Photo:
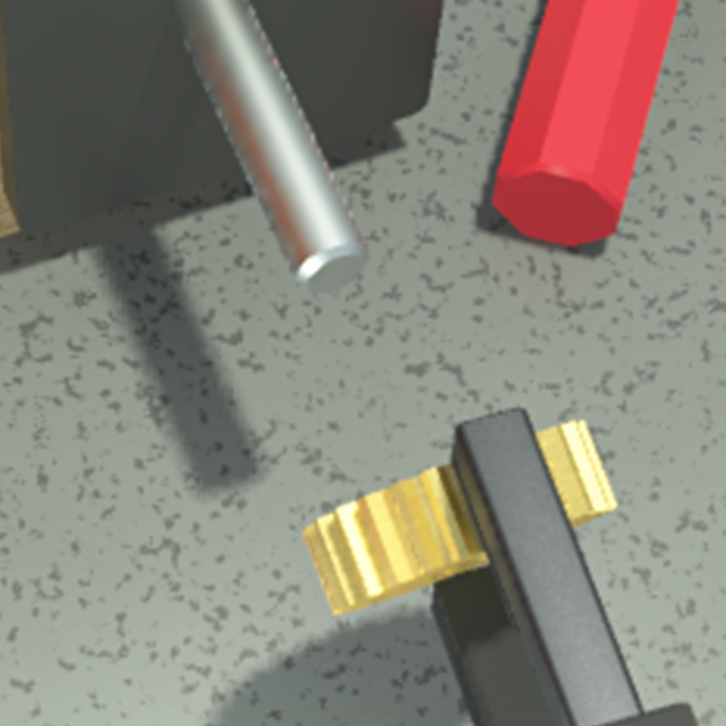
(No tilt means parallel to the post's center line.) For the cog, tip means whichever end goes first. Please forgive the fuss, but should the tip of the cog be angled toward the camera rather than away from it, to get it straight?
No

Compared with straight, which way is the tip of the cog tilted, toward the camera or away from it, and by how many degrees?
Toward the camera, 18.9°

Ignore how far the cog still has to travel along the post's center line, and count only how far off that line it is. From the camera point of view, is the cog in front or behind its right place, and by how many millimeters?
Behind, 4.8 mm

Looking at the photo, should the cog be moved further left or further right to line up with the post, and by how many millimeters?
Further left, 1.5 mm

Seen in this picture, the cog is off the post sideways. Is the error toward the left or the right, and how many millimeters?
Toward the right, 1.5 mm

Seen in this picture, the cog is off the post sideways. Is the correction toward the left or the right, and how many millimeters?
Toward the left, 1.5 mm
